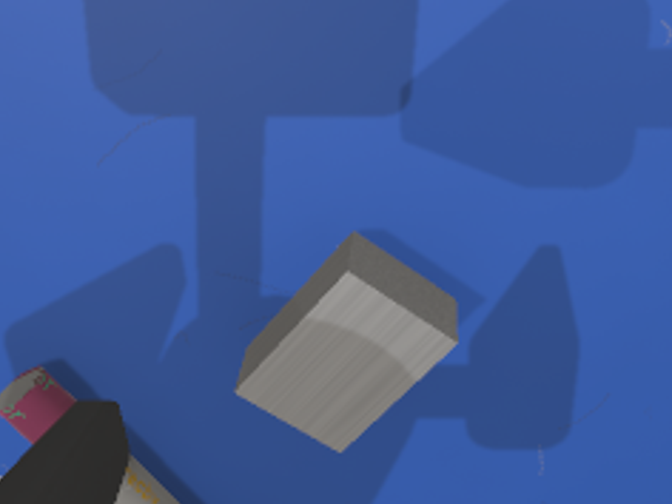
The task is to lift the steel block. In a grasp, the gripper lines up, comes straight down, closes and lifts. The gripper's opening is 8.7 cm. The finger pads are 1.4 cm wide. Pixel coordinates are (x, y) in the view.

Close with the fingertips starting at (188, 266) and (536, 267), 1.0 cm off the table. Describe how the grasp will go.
It slips out of the fingers as they lift.
